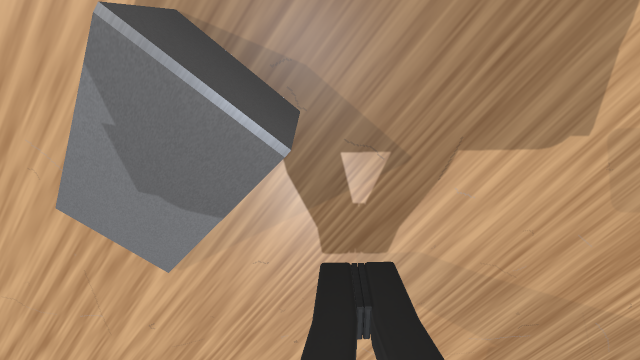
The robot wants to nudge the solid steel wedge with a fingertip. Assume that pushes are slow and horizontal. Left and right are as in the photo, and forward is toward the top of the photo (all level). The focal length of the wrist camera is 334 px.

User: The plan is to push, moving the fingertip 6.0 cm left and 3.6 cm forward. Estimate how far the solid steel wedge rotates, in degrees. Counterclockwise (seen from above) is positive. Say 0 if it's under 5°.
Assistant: -47
